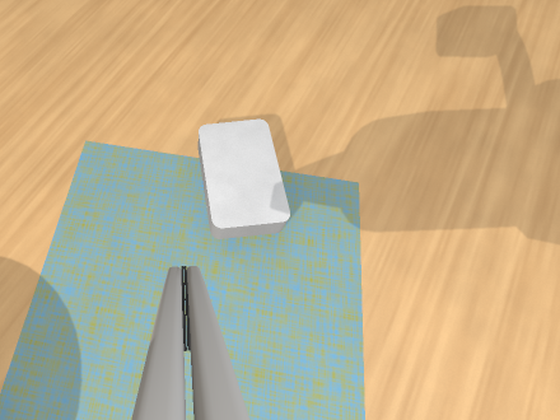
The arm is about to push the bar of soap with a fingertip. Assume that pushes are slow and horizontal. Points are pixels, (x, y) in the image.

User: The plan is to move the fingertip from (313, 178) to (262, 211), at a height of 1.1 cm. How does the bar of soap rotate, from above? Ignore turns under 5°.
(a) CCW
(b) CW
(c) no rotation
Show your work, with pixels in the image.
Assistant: In the image, it goes mostly left.
The center of mass is at (240, 177).
The push's line passes below the center of mass.
Pushing left, below the center of mass, turns it clockwise.
Answer: b
